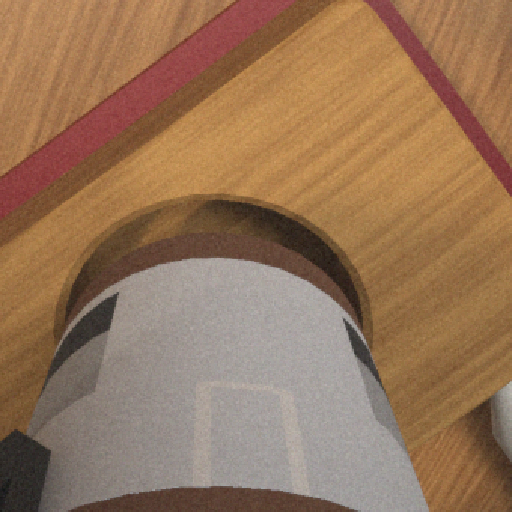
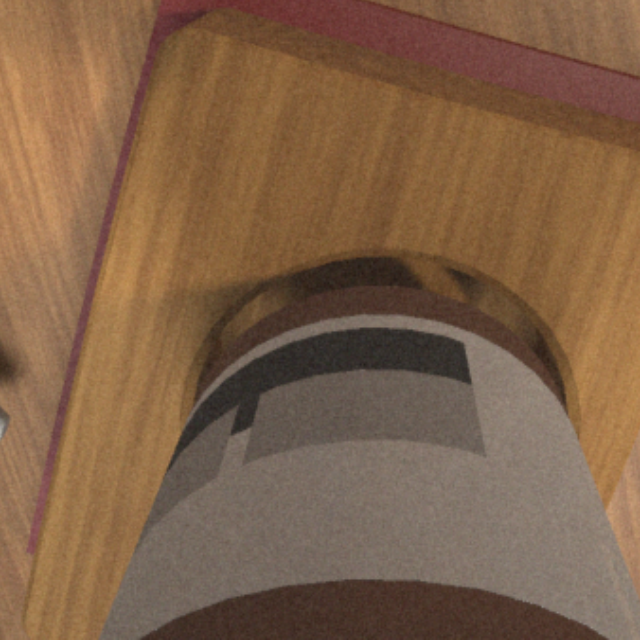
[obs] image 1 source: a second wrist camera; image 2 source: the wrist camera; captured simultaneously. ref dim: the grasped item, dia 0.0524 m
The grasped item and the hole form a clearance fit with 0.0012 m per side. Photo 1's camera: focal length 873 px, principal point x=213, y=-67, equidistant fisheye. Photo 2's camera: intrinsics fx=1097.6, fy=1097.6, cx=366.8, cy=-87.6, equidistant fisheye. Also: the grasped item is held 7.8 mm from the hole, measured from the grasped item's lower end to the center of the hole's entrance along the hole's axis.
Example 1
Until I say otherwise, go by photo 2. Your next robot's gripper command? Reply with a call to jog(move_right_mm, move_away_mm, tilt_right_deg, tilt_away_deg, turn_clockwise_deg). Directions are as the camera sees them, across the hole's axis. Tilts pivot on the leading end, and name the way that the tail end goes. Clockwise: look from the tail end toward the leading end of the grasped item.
jog(0.3, 0.6, 0, 0, 0)
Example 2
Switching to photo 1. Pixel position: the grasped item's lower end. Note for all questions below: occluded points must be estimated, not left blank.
x=212, y=366
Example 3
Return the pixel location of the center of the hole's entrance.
x=213, y=342
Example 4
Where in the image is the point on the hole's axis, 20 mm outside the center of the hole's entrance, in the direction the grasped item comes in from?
x=213, y=397
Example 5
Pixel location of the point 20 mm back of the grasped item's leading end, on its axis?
x=213, y=427
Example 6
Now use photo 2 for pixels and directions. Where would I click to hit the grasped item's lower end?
x=378, y=456
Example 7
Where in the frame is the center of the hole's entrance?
x=380, y=435
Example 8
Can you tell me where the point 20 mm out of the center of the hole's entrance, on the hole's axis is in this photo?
x=381, y=503
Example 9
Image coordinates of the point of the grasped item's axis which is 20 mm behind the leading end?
x=377, y=529
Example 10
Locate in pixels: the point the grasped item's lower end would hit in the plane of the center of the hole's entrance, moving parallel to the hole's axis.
x=378, y=431
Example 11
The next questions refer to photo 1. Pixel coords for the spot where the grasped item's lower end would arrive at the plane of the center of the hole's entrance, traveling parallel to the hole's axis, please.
x=213, y=346
